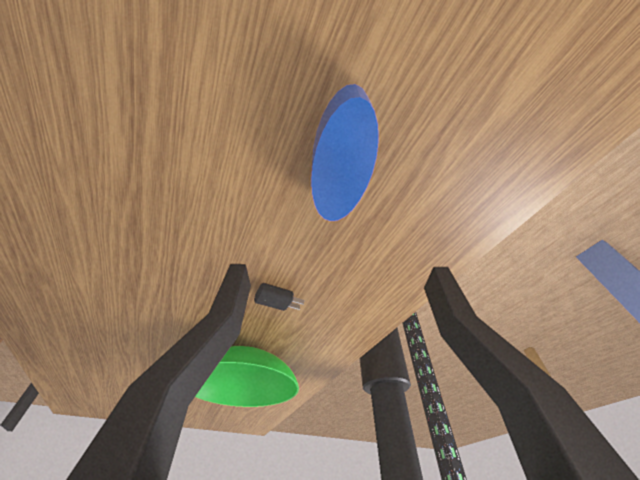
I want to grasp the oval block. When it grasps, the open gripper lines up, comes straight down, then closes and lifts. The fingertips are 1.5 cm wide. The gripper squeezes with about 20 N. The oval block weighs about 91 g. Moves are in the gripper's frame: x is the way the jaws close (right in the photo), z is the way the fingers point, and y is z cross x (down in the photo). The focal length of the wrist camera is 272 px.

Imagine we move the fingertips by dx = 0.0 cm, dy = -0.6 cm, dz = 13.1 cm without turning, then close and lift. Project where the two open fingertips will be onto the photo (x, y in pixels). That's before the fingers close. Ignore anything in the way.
[280, 137] and [379, 139]

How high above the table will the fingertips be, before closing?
0.5 cm

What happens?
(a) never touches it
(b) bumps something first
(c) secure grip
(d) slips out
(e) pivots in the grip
c

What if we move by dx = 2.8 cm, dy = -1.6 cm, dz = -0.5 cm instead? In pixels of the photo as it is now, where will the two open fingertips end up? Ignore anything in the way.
[316, 258] and [518, 261]

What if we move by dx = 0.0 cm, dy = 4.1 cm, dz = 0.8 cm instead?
[263, 313] and [401, 315]

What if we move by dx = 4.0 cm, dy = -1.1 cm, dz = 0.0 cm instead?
[347, 258] and [536, 261]

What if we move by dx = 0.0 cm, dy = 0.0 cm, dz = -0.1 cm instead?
[247, 277] and [428, 279]

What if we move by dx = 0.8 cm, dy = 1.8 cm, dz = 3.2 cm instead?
[278, 252] and [414, 254]

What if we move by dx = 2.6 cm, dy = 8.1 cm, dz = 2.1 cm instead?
[311, 330] and [421, 331]

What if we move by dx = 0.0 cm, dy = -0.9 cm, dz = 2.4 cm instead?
[255, 222] and [418, 225]
